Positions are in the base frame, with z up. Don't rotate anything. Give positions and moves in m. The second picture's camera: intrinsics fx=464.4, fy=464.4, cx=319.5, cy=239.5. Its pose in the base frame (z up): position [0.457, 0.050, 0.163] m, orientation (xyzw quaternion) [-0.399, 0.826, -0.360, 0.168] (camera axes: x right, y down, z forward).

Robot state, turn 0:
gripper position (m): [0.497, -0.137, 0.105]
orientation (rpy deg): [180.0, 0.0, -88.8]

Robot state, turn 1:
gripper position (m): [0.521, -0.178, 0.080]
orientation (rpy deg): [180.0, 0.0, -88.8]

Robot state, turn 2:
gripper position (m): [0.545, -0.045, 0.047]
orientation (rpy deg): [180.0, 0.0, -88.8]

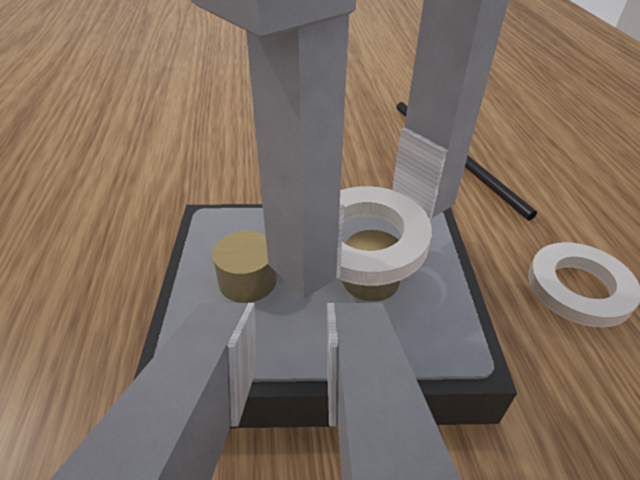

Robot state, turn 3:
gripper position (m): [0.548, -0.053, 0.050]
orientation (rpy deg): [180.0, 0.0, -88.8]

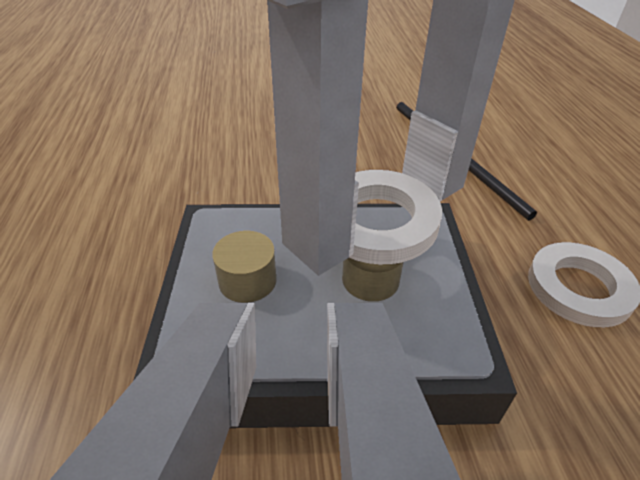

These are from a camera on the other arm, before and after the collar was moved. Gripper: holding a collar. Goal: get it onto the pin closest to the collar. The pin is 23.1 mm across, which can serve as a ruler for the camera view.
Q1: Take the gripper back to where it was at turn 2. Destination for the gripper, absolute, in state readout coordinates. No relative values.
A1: [0.545, -0.045, 0.047]
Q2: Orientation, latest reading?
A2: [180.0, 0.0, -88.8]
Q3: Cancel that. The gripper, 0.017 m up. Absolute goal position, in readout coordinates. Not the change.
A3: [0.548, -0.053, 0.067]
